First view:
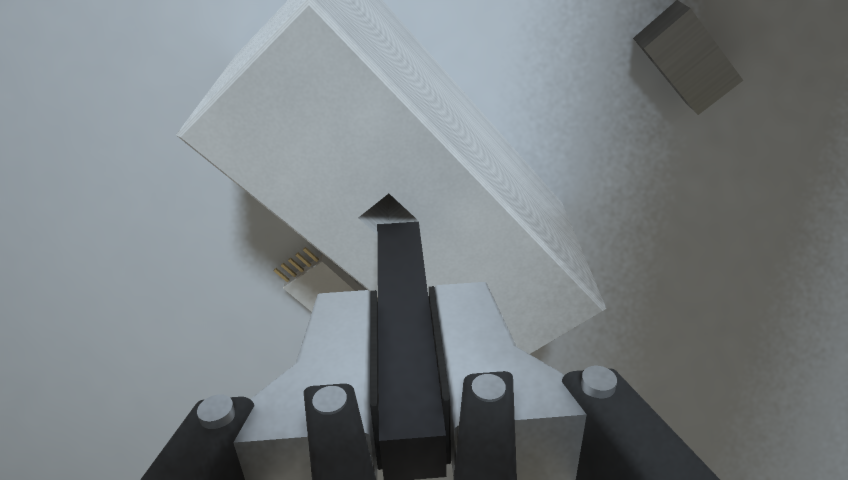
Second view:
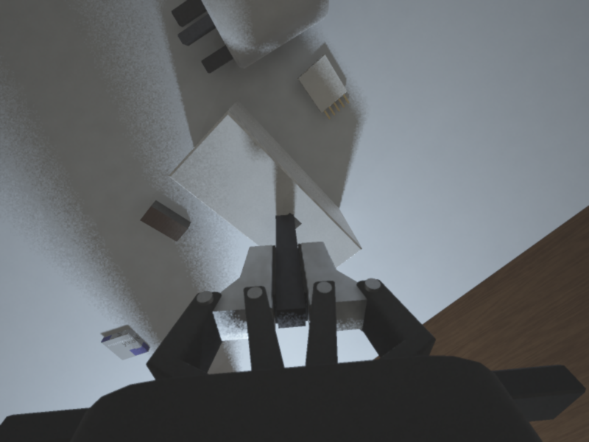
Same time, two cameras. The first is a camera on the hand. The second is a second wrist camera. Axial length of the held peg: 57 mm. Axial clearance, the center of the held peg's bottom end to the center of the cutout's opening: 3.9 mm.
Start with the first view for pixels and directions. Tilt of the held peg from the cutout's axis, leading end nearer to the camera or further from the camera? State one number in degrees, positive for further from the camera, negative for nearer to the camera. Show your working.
Leading end at [399, 240]
50 mm back along its center line: [411, 421]
If it were straight, that would be at [396, 431]
The difference has a component of 9.5 px nearer to the camera
At about 4.25 px/mm, that's 9.5 / 4.25 = 2.2 mm
Its back end leans asin(2.2 / 50) = 3° that way, so its leading end points further from the camera
Answer: 3
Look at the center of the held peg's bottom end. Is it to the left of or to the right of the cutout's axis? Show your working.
Leading end at [399, 240], cutout at [388, 219]
Gap along the axis ≈ 3.9 mm
Pushed straight in, it lands at [399, 230]
Its miss has a component of 11.7 px to the right
Scale that way ≈ 4.46 px/mm
Offset = 11.7 / 4.46 = 2.6 mm
Answer: right
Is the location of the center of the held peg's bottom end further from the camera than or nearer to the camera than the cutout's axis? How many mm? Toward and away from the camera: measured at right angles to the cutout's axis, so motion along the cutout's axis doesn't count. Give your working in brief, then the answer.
The first view: leading end at [399, 240], cutout at [388, 219]
The second view: leading end at [285, 222], cutout at [289, 223]
Let g be the gap along the axis, d the offset away from the first view's camera, and s the offset to the right in the first view
s ≈ 2.6 mm
In the first view it looks 4.6 mm out along the axis: 0.55 g + 0.84 d - 0.02 s = 4.6
In the second view it looks -1.0 mm out along the axis: 0.51 g - 0.84 d - 0.17 s = -1.0
Solving: g = 3.9 mm, d = 3.0 mm
Answer: further, 3.0 mm
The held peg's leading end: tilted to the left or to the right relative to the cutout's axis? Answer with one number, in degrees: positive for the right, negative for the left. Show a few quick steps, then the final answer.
Leading end at [399, 240]
50 mm back along its center line: [411, 421]
If it were straight, that would be at [396, 431]
The difference has a component of 14.7 px to the right
At about 6.68 px/mm, that's 14.7 / 6.68 = 2.2 mm
Its back end leans asin(2.2 / 50) = 3° that way, so its leading end points to the left
Answer: -3
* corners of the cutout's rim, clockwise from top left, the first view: [357, 217], [388, 193], [418, 220], [387, 243]
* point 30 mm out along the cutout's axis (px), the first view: [383, 309]
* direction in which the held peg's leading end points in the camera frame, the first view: [-0.07, -0.53, 0.84]
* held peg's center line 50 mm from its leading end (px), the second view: [290, 301]
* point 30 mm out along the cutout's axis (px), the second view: [296, 259]
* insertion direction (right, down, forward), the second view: [-0.11, -0.49, 0.86]
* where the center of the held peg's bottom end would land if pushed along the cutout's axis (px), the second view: [284, 218]
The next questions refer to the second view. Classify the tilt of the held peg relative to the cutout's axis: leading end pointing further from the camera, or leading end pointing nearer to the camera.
nearer
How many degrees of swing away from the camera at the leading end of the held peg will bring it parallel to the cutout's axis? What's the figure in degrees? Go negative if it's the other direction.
2
